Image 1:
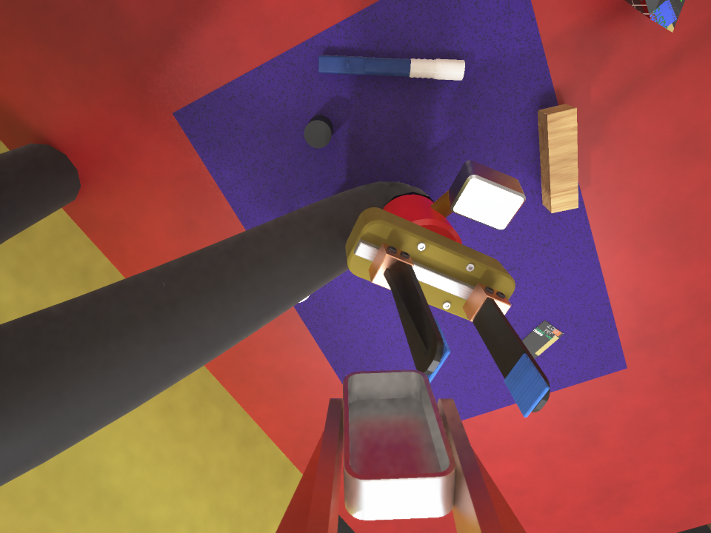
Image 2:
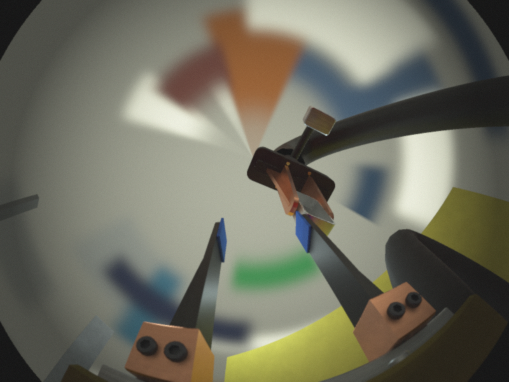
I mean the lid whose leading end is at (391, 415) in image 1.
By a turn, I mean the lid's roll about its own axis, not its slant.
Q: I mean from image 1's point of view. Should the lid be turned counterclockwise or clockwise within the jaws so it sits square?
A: Clockwise

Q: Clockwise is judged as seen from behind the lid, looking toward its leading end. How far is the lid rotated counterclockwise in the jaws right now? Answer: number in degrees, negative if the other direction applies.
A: -3

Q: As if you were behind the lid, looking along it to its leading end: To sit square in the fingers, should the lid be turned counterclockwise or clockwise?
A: Counterclockwise

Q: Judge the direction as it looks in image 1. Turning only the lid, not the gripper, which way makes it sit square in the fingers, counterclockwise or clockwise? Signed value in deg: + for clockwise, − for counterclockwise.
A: 3
